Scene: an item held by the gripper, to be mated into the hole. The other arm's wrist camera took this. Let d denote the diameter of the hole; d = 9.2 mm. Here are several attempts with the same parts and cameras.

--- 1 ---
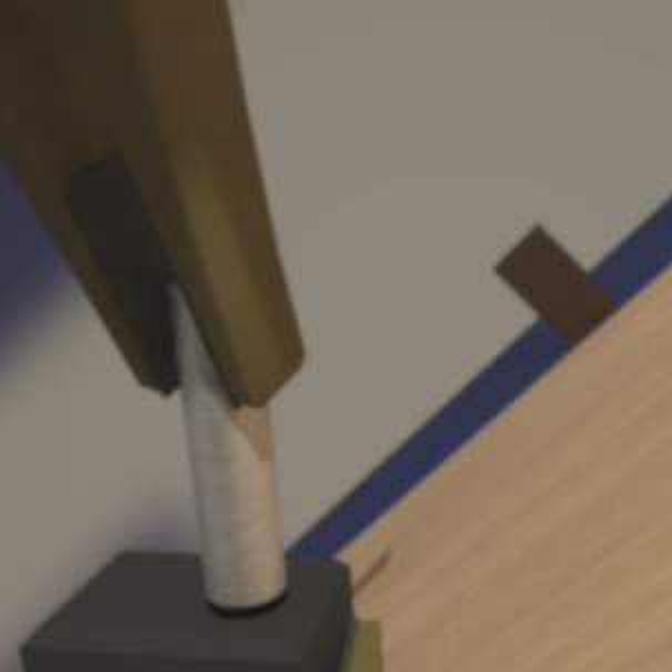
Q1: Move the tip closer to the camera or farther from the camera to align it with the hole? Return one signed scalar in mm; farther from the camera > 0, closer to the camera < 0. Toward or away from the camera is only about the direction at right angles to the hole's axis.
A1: 0.0
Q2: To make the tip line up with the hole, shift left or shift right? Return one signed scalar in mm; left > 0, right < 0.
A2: 0.0
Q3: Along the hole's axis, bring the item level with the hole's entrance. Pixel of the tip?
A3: (248, 598)

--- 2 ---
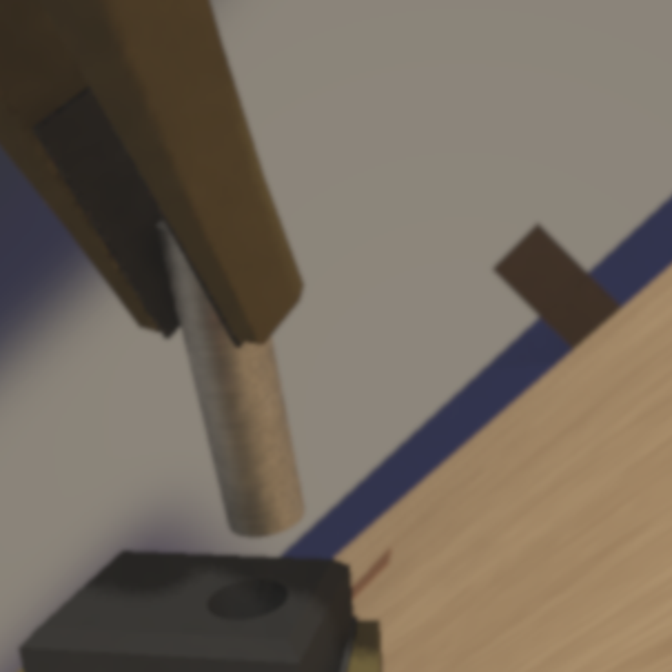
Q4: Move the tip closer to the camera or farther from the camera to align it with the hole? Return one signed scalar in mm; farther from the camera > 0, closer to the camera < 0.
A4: -3.5
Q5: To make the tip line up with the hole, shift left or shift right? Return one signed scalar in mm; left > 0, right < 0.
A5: 3.1
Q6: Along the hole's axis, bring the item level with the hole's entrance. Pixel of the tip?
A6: (273, 580)

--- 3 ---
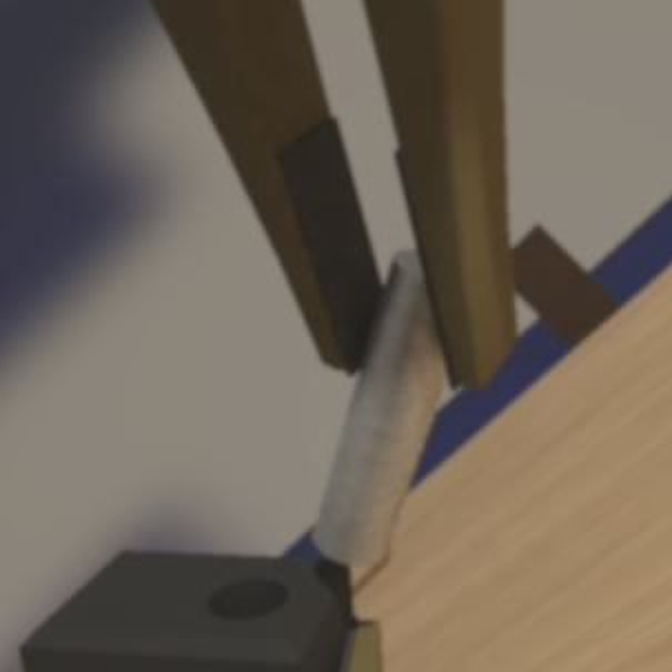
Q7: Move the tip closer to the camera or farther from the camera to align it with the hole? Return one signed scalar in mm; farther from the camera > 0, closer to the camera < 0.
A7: -0.8
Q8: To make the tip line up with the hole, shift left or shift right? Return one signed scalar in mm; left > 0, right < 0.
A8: 12.2
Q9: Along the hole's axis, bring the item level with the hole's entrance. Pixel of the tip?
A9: (353, 582)

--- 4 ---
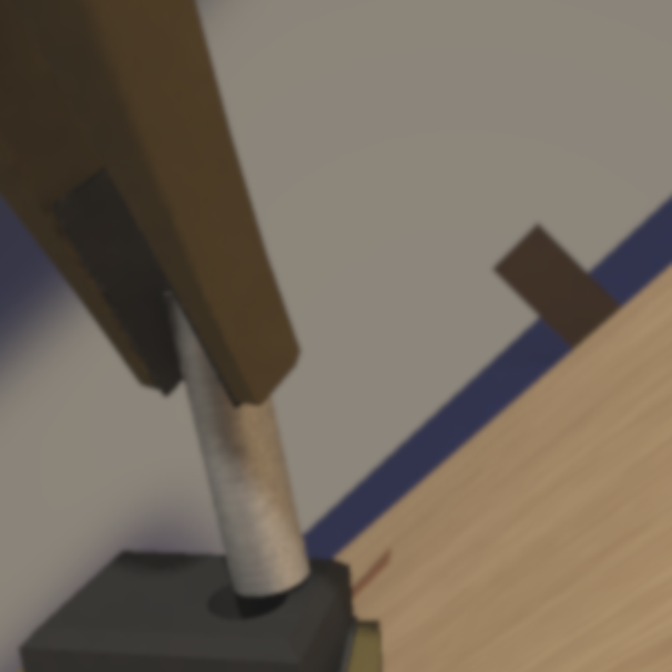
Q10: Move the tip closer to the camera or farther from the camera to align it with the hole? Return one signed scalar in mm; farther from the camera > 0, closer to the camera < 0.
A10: -2.7
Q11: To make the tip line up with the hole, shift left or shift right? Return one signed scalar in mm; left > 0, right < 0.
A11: 2.9
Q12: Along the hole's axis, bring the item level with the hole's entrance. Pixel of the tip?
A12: (272, 583)

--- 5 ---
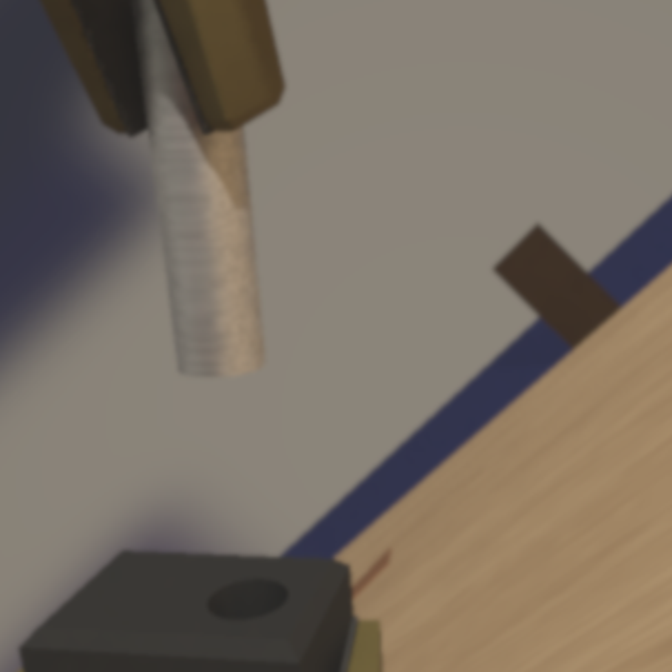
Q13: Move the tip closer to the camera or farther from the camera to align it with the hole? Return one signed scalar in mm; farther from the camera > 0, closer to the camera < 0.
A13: 0.0
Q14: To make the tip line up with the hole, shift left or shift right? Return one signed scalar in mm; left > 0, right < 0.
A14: 0.0
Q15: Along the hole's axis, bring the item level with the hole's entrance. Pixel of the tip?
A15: (248, 598)

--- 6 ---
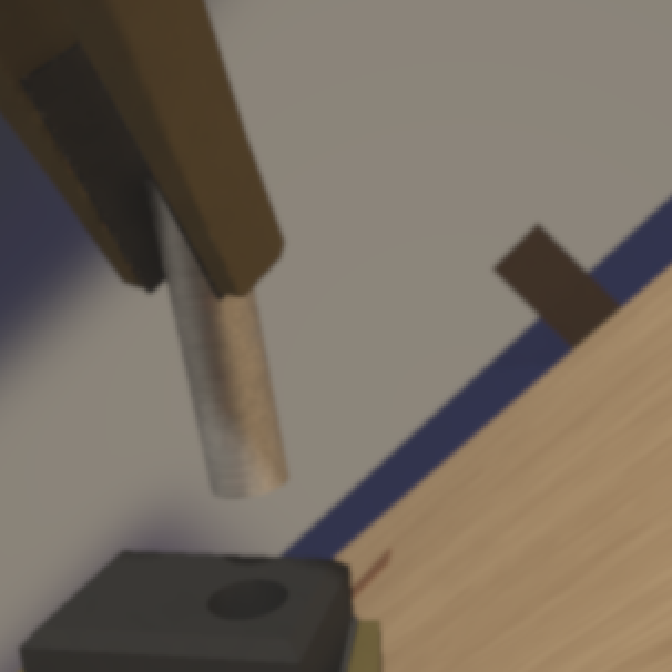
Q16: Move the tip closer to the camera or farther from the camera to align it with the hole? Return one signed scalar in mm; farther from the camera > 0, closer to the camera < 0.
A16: -4.9
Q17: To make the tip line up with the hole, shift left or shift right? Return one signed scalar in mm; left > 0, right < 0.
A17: 1.7
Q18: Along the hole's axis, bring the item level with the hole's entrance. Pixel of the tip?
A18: (260, 576)

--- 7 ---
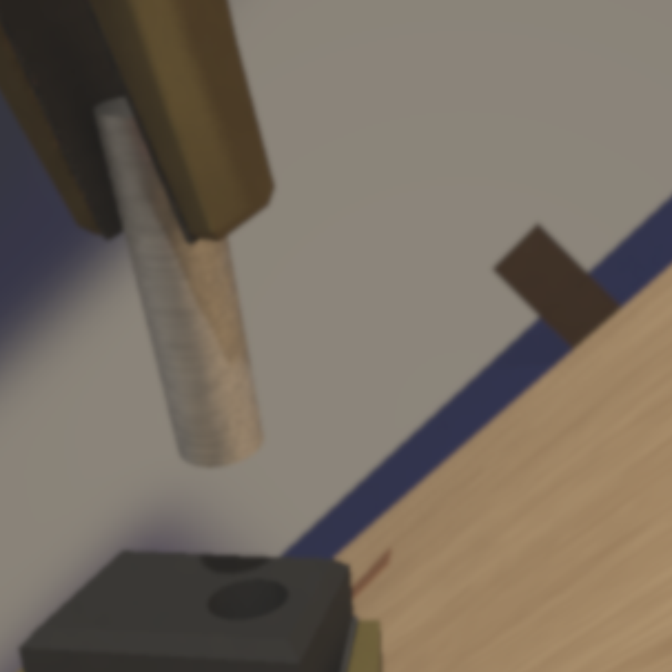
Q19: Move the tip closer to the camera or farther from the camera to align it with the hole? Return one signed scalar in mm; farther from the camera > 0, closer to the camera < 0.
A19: 1.0
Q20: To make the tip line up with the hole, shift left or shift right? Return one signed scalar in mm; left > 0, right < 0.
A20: -1.0
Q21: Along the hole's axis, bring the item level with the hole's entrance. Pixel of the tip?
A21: (240, 604)

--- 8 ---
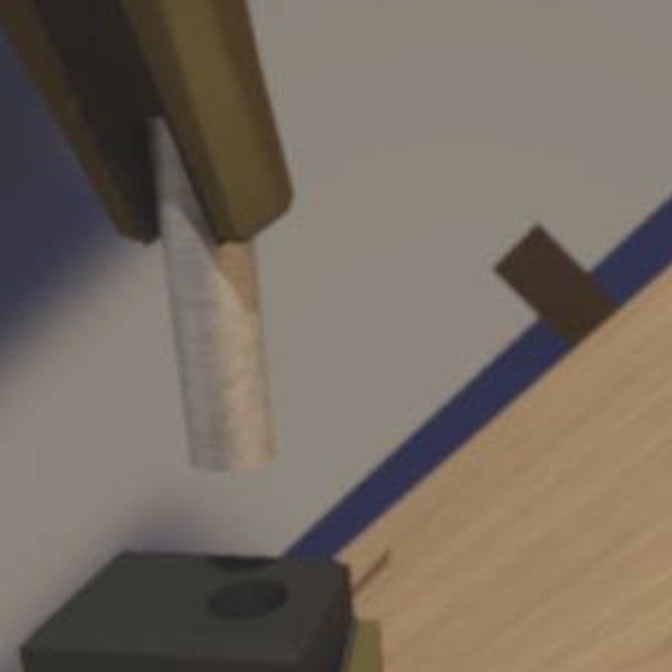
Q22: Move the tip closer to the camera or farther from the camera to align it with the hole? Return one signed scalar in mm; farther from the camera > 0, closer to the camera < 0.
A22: 0.1
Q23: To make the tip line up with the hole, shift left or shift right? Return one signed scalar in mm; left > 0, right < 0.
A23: 0.0
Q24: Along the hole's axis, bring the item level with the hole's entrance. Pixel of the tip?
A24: (248, 598)
